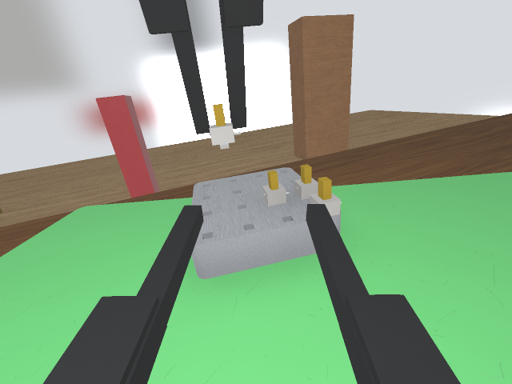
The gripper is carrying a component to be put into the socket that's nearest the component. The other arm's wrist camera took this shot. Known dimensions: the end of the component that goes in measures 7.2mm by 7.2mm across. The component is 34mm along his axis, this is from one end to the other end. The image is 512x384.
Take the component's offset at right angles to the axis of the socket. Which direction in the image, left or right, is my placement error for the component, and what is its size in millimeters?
Left, 6 mm
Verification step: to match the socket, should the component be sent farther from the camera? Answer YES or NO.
YES
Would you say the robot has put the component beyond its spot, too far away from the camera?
No
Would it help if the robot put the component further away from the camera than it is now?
Yes
